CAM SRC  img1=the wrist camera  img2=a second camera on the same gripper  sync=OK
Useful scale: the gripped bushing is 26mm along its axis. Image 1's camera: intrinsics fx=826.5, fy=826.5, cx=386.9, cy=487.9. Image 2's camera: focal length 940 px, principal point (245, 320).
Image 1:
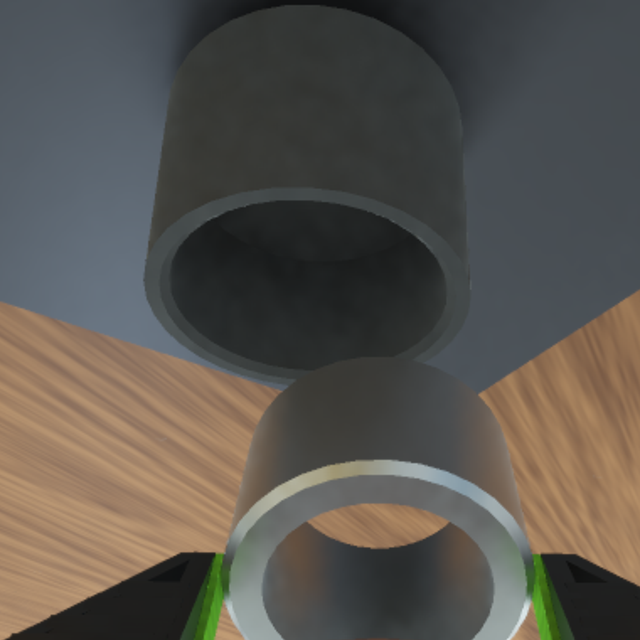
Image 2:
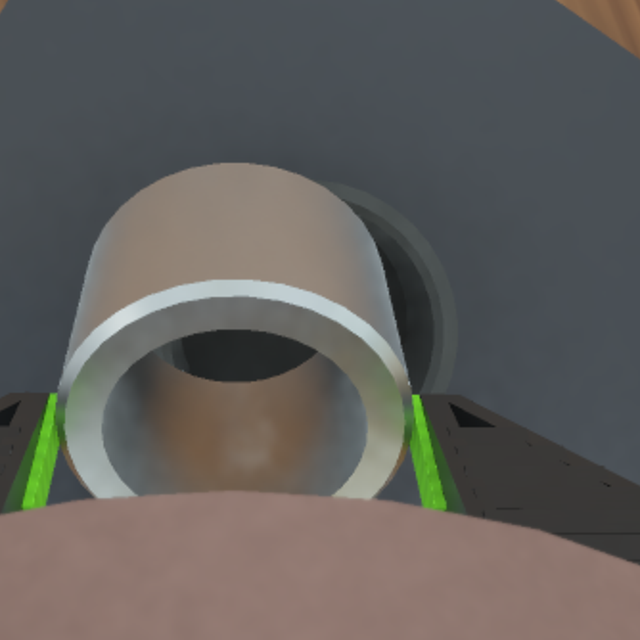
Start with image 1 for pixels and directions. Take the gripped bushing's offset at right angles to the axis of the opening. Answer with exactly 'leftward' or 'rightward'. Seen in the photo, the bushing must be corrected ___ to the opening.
leftward

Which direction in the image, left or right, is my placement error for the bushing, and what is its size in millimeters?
Right, 10.9 mm

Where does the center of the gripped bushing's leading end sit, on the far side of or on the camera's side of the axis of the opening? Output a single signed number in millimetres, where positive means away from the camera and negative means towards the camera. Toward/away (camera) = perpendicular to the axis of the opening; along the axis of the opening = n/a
7.0

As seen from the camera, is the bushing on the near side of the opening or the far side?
far

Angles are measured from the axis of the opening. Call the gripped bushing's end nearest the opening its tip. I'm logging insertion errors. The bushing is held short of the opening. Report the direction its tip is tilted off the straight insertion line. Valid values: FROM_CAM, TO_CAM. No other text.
FROM_CAM

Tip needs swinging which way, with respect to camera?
Toward the camera.
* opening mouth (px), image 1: (309, 305)
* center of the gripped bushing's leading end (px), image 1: (378, 474)
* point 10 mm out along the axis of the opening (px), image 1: (307, 361)
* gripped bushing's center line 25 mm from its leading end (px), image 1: (378, 588)
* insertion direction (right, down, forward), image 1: [0.00, -0.92, 0.40]
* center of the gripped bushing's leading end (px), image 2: (235, 298)
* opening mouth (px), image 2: (302, 336)
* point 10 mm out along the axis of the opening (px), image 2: (307, 342)
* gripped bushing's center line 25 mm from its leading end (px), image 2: (234, 427)
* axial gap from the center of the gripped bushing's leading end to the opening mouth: 24.9 mm
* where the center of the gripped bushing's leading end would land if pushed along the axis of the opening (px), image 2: (235, 288)
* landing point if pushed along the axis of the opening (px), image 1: (378, 333)

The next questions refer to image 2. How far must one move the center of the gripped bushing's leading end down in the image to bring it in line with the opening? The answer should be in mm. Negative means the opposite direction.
7.5

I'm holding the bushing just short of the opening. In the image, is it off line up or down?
up
